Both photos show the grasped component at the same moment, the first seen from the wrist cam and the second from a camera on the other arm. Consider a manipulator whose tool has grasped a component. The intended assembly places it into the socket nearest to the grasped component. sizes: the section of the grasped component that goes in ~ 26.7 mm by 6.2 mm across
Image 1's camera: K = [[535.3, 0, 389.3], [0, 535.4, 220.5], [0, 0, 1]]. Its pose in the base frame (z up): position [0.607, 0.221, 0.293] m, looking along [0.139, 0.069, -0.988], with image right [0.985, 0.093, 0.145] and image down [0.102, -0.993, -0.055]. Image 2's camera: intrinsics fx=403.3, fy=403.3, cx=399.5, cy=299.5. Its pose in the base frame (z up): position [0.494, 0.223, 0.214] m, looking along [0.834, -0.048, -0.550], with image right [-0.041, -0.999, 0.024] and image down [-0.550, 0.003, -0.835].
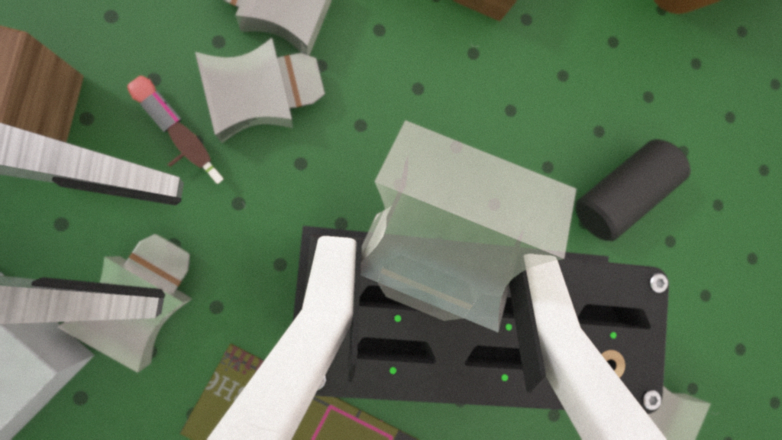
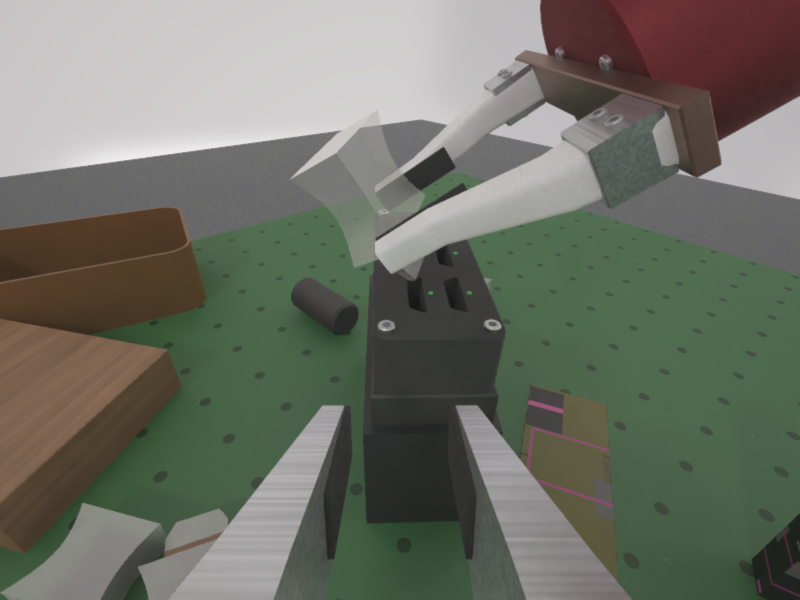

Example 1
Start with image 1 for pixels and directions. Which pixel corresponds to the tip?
(417, 302)

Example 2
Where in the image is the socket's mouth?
(399, 298)

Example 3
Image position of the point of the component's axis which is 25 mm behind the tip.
(439, 260)

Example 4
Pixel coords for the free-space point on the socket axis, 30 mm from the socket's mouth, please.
(417, 308)

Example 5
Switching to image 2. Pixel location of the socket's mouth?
(415, 293)

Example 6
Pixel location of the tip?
(416, 267)

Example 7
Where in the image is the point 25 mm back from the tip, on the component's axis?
(384, 217)

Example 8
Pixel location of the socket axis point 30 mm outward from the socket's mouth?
(419, 226)

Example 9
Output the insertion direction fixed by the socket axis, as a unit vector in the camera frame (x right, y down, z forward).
[-0.02, 0.83, 0.55]

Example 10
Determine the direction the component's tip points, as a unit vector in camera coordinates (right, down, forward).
[0.50, 0.72, 0.47]

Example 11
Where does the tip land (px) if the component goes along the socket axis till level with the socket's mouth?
(415, 288)

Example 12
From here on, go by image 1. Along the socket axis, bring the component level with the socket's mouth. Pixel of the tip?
(411, 299)

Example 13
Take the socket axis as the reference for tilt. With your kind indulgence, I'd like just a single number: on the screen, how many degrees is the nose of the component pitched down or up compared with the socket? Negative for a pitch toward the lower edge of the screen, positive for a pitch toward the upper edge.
-31°

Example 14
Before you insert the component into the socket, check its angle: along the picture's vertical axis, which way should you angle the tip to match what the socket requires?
Up

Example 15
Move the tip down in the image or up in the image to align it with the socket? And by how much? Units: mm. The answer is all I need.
0 mm

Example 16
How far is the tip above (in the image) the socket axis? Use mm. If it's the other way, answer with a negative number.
0

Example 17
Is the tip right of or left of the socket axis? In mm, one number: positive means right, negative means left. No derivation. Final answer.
4

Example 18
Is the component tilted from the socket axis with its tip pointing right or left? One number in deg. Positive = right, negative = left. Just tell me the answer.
-4

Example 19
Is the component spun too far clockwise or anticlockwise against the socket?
clockwise

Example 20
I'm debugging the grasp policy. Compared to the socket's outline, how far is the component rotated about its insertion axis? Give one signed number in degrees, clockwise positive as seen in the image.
20°
